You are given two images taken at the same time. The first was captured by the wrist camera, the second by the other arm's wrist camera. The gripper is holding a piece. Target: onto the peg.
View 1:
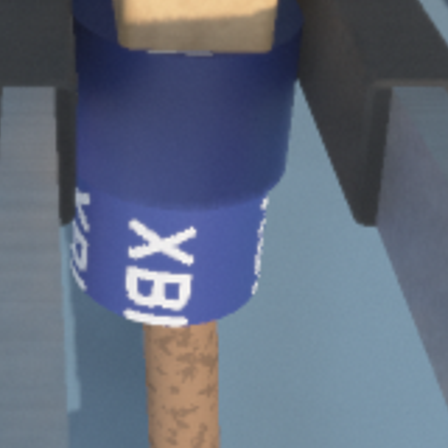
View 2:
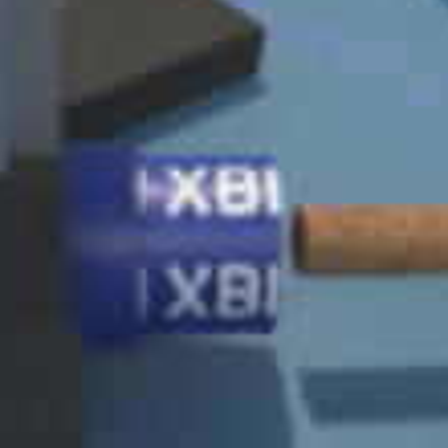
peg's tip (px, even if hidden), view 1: (179, 287)
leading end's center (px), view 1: (163, 268)
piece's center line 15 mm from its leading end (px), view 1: (173, 147)
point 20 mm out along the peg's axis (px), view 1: (174, 136)
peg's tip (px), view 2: (298, 241)
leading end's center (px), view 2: (271, 245)
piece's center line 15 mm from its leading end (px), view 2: (137, 245)
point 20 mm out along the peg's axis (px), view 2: (123, 243)
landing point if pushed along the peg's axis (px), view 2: (302, 244)
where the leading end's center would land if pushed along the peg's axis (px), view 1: (164, 294)
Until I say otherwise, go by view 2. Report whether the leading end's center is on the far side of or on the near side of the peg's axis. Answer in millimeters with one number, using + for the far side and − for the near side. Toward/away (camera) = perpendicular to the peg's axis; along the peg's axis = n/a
-1.8
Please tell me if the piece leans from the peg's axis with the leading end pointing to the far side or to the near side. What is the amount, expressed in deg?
near side, 7°
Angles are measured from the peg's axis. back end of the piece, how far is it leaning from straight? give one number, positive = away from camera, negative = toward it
+7°
